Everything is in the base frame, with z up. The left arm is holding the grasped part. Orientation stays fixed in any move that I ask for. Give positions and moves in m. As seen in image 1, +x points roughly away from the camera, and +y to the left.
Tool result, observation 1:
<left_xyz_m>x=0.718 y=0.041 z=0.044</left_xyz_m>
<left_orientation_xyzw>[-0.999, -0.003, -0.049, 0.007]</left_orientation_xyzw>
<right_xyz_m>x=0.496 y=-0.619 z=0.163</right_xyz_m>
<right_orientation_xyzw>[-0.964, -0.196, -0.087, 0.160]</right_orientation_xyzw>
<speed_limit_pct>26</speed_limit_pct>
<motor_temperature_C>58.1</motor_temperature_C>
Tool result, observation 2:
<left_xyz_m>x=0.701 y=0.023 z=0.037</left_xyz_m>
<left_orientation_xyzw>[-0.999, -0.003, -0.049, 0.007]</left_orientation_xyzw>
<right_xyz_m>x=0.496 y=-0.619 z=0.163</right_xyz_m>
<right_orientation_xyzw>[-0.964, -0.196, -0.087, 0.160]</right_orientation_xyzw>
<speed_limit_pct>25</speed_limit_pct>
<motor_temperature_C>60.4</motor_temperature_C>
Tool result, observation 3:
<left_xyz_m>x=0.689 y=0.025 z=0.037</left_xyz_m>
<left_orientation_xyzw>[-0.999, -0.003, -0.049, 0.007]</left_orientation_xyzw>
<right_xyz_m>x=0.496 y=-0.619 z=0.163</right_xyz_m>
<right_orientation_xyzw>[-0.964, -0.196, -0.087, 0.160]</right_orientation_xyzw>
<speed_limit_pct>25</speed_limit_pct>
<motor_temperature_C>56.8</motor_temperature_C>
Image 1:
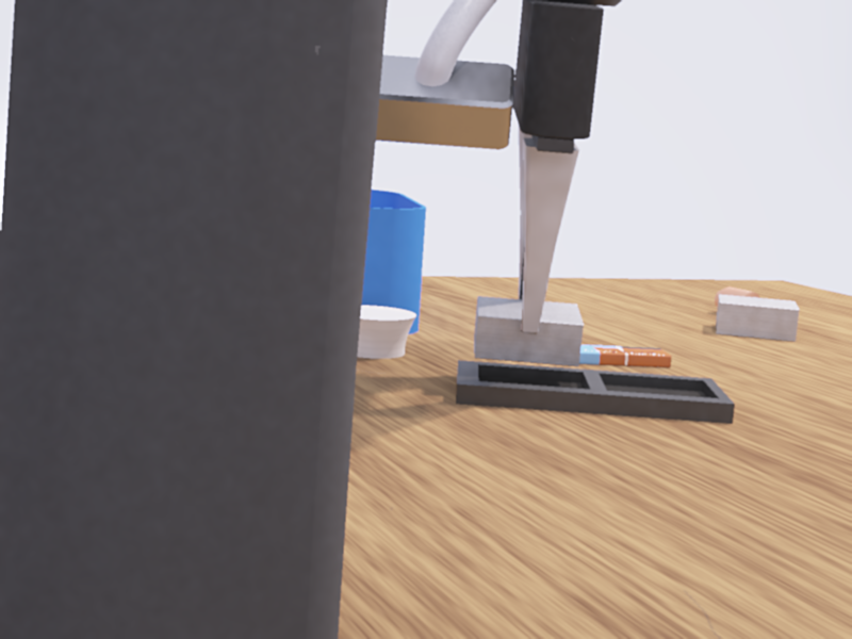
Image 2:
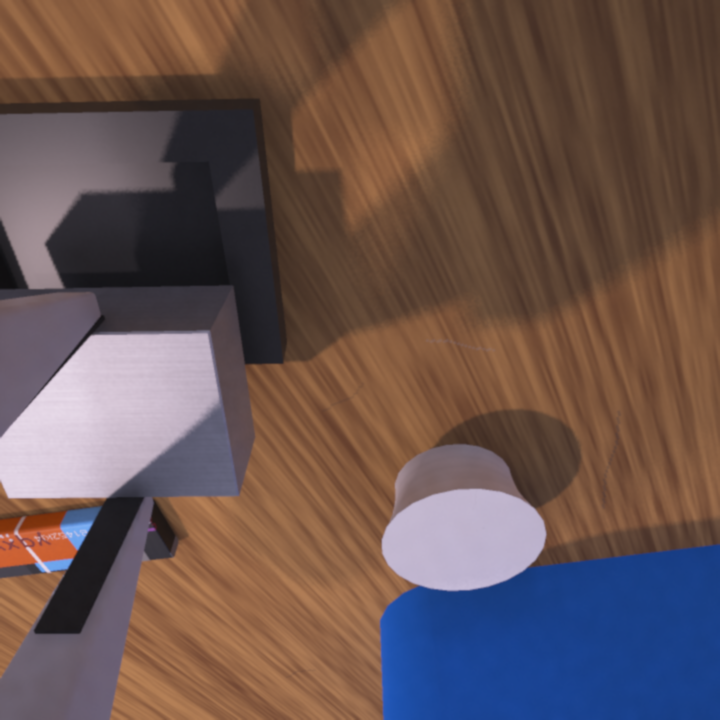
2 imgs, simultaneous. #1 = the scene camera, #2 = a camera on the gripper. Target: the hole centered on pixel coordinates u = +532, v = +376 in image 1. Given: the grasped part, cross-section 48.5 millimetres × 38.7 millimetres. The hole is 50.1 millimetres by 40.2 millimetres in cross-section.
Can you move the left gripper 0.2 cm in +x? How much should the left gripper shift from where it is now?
x=0.002 y=0.000 z=0.000

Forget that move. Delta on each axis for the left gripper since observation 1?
x=-0.029 y=-0.016 z=-0.007

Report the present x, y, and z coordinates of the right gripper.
x=0.496 y=-0.619 z=0.163
